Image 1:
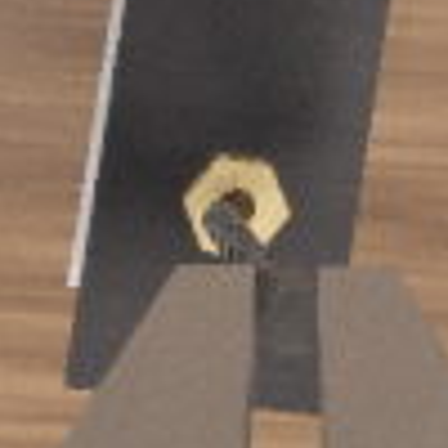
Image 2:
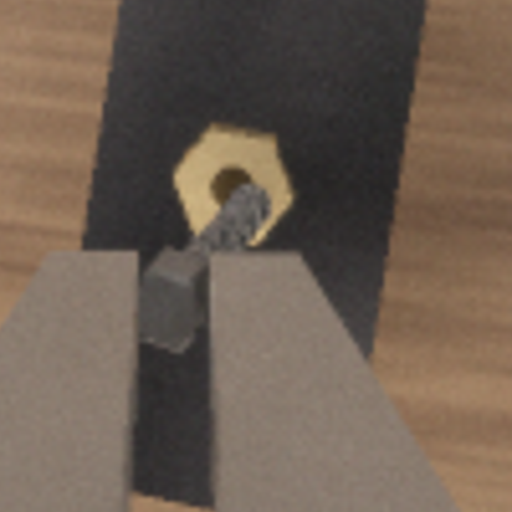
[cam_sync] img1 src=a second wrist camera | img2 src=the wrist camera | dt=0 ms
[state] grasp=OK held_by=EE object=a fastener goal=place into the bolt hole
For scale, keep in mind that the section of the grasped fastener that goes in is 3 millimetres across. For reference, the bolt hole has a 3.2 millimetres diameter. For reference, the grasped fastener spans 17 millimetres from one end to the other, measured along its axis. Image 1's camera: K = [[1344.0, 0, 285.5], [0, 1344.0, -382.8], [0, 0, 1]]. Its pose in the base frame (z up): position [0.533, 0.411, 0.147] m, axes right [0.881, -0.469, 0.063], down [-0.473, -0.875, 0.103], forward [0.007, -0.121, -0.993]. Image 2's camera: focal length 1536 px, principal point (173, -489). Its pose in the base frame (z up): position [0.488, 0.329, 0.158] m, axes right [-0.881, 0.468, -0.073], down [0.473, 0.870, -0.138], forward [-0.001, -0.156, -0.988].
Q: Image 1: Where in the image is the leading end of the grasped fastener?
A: (218, 217)
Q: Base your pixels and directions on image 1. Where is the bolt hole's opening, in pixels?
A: (236, 208)
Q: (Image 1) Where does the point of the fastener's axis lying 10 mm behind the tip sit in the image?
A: (260, 273)
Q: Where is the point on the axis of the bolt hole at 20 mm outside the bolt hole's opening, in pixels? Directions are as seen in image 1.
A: (250, 331)
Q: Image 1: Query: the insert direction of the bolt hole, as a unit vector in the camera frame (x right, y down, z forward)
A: [-0.08, 0.01, 1.00]
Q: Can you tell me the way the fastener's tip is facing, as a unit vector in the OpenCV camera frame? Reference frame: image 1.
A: [-0.36, 0.00, 0.93]
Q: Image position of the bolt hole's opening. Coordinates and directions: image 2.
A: (232, 188)
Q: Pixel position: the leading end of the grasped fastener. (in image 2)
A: (253, 203)
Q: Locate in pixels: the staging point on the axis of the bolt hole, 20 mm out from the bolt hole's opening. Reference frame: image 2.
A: (215, 327)
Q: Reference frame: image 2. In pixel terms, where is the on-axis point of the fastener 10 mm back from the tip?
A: (204, 262)
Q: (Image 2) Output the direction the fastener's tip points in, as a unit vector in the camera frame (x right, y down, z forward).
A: [0.37, 0.03, 0.93]
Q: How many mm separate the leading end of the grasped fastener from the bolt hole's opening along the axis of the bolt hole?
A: 2.1 mm
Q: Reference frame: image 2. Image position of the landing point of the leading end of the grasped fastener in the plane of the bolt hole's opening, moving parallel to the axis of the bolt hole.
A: (254, 191)
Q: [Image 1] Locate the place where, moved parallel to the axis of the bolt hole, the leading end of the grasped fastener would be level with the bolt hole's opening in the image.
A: (217, 207)
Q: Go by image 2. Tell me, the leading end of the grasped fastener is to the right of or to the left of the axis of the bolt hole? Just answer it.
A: Right
